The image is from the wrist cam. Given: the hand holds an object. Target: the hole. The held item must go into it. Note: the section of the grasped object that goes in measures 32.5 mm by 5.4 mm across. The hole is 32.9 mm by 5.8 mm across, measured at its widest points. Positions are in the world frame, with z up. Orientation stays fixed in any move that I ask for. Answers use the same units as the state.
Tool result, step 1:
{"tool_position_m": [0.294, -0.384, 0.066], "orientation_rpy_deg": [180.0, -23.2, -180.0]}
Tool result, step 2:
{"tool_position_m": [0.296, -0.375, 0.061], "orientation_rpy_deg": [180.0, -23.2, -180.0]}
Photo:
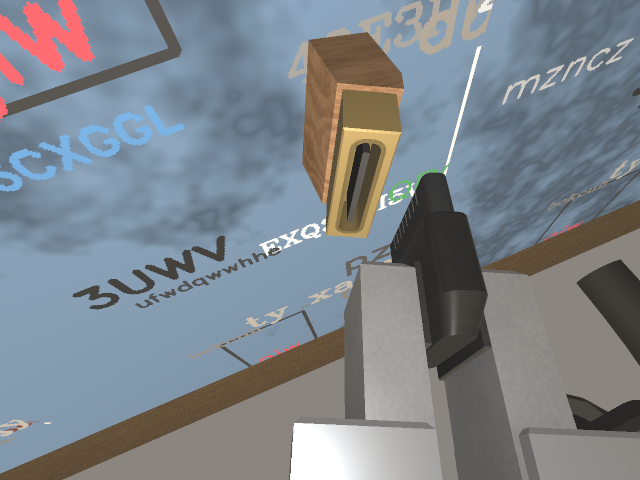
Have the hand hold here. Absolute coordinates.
[0.296, -0.375, 0.061]

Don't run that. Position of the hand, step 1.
[0.294, -0.384, 0.066]

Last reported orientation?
[180.0, -23.2, -180.0]

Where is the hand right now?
[0.296, -0.375, 0.061]
